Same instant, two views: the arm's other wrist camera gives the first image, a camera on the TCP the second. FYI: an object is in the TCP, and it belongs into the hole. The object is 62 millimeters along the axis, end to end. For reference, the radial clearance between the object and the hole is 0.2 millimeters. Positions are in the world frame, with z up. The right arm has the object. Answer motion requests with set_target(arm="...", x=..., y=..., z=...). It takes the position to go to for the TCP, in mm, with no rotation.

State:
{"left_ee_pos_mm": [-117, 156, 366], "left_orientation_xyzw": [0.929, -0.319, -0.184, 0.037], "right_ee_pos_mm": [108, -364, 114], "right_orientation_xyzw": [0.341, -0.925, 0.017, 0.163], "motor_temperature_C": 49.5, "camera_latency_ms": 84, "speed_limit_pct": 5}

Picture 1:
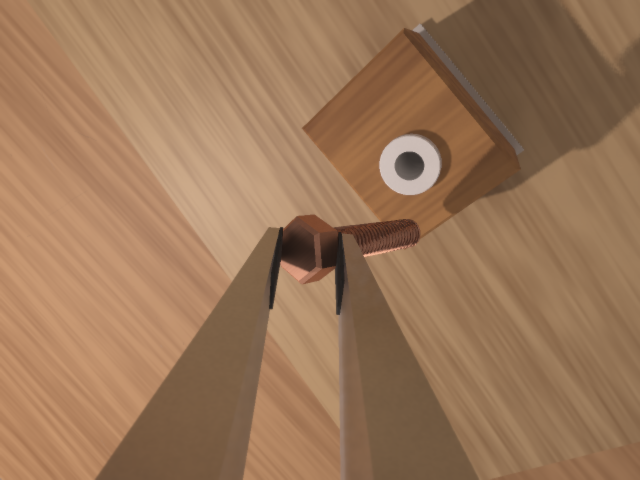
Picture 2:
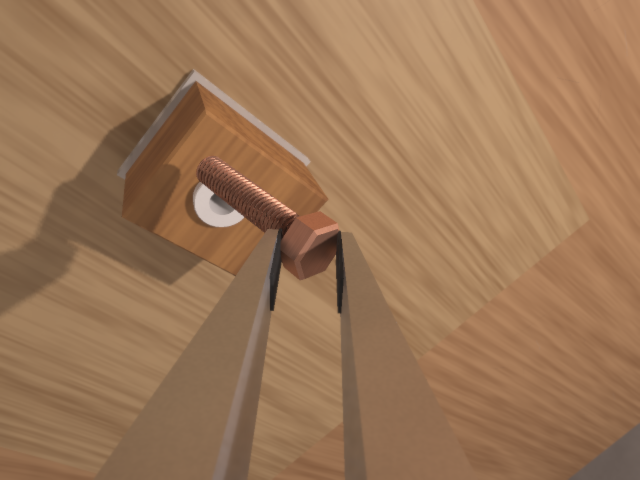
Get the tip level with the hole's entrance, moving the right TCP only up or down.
set_target(arm="right", x=108, y=-364, z=99)
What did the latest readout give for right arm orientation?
[0.341, -0.925, 0.017, 0.163]
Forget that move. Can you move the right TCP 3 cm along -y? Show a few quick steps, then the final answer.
Now at [108, -364, 114]
Move by [0, -30, 0]
x: 108 + 0 = 108
y: -364 - 30 = -394
z: 114 + 0 = 114
Answer: set_target(arm="right", x=108, y=-394, z=114)
